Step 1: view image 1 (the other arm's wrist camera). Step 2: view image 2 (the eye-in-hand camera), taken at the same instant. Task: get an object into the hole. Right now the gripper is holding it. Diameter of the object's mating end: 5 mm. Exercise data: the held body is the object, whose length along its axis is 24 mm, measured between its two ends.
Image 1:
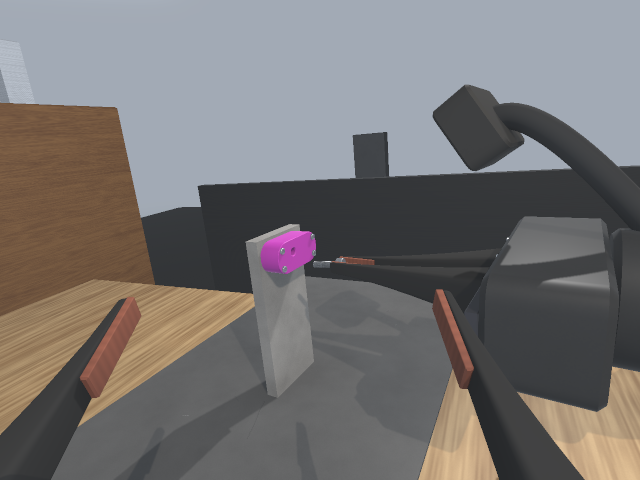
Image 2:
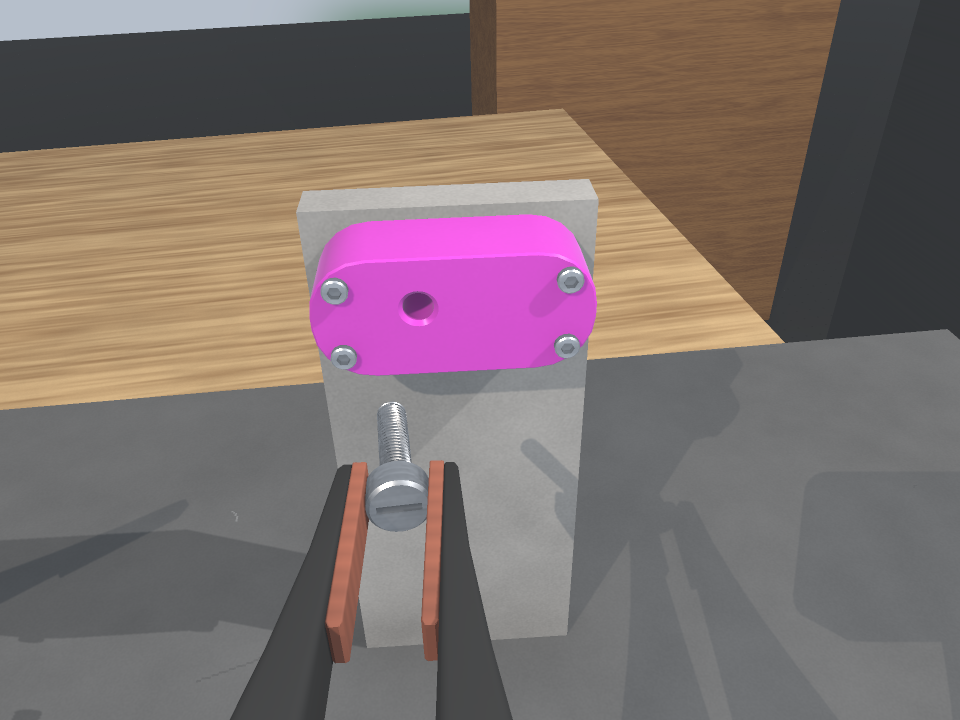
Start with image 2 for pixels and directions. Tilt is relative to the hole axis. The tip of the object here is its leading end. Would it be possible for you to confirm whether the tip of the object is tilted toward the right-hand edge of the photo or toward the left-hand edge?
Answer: It is tilted toward the left-hand edge.

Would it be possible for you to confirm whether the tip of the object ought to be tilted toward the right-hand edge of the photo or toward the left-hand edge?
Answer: It ought to be tilted toward the right-hand edge.

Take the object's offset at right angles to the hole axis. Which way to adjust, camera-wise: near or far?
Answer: Near.

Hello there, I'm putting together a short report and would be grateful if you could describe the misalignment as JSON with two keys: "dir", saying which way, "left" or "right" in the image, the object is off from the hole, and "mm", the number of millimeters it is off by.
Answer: {"dir": "left", "mm": 4}

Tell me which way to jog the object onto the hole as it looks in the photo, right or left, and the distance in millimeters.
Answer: Right, 4 millimeters

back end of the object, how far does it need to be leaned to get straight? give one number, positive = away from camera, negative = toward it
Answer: +5°
